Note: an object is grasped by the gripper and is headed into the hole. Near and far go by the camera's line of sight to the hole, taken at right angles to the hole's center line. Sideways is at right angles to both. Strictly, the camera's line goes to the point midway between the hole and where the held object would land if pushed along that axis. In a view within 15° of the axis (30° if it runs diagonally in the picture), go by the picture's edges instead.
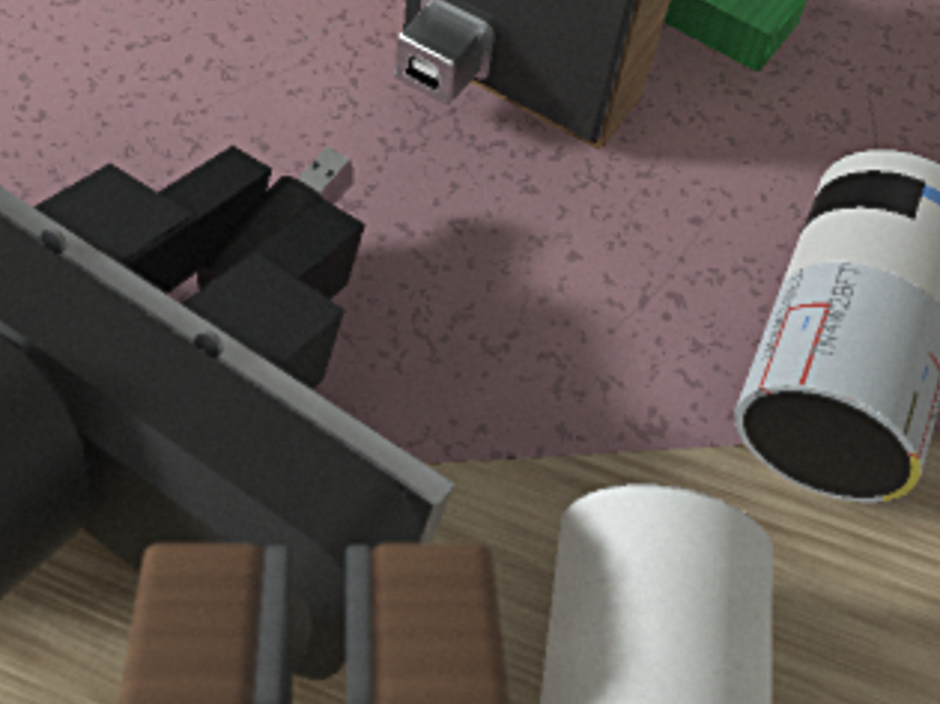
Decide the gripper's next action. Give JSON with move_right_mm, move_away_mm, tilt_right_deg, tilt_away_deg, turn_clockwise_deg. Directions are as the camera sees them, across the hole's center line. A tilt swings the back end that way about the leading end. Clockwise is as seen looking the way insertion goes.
{"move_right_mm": 0.0, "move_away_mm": 0.0, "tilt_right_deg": 0, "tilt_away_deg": 0, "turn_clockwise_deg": 0}
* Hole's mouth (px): [423, 71]
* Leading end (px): [338, 163]
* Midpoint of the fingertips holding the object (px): [291, 213]
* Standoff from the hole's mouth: 32 mm
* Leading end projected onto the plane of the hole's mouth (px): [423, 71]
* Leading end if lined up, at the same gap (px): [338, 163]
